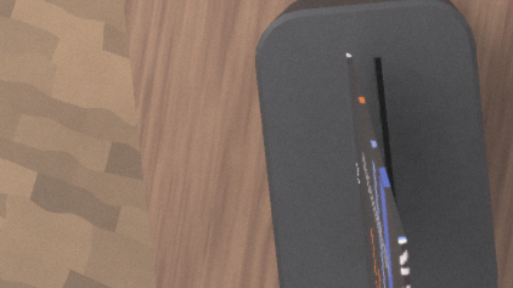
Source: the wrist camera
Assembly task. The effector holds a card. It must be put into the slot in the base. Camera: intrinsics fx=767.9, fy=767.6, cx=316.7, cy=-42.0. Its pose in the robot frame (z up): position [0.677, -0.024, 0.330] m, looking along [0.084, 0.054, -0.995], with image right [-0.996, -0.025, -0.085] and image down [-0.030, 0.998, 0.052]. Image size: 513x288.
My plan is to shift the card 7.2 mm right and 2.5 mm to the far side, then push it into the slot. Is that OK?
Not yet. Tilt the card's back end 7° left and 5° to the near side, pivoting on its tip. Then make that move, and slide it straight in.
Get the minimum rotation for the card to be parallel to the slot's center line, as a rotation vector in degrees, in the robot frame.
[5, 7, 0]
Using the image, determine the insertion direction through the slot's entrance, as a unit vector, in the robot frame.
[0.00, 0.00, -1.00]
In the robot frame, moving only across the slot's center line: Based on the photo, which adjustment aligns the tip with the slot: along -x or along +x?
-x
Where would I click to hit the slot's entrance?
[389, 170]
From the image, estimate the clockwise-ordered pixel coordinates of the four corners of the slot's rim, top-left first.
[374, 62], [381, 61], [403, 278], [397, 279]
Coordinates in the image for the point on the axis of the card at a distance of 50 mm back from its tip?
[384, 283]
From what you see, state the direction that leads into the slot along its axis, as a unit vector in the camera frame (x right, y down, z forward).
[0.09, -0.05, 0.99]
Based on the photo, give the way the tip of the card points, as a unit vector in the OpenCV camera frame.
[-0.03, -0.14, 0.99]
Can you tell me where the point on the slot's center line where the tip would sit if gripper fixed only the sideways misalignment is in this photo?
[389, 177]
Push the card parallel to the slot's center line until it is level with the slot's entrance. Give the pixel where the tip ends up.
[359, 158]
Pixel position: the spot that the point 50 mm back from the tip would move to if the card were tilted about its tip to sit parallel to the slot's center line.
[349, 259]
